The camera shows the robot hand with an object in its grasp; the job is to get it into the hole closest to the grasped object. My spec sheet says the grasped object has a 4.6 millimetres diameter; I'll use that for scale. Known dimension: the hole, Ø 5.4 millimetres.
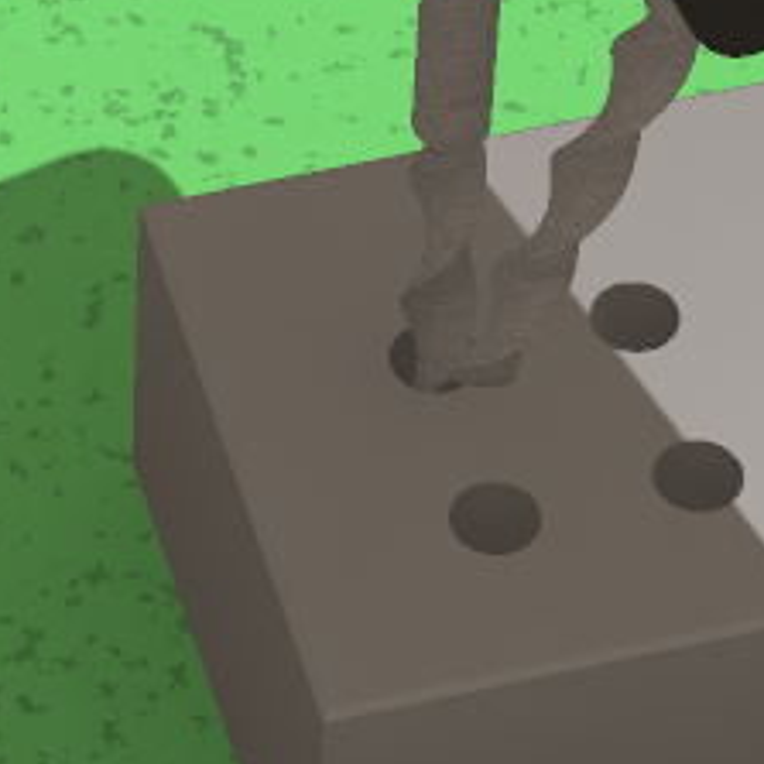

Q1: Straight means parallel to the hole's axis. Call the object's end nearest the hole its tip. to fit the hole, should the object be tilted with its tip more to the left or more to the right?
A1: right
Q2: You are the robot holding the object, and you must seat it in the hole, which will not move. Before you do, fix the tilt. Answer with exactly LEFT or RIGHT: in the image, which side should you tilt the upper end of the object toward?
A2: LEFT
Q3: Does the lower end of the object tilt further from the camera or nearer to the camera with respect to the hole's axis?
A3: Further
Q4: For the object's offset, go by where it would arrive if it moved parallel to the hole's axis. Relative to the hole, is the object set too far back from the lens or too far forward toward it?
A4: Too far back from the lens, 3 mm.
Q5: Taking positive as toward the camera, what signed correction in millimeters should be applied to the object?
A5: +3 mm
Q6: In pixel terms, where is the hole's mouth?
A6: (495, 518)
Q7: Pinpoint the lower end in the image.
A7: (479, 372)
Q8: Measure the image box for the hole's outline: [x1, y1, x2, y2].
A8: [449, 482, 541, 554]
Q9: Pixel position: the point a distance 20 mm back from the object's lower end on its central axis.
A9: (581, 184)
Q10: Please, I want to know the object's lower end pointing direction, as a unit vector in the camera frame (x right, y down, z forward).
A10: [-0.26, 0.48, 0.84]
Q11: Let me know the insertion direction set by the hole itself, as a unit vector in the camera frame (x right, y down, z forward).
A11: [-0.03, 0.59, 0.81]
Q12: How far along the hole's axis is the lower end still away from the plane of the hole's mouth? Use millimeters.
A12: 10 mm
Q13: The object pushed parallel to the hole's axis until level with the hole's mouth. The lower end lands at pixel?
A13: (471, 482)
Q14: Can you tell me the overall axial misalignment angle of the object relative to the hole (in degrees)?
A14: 15
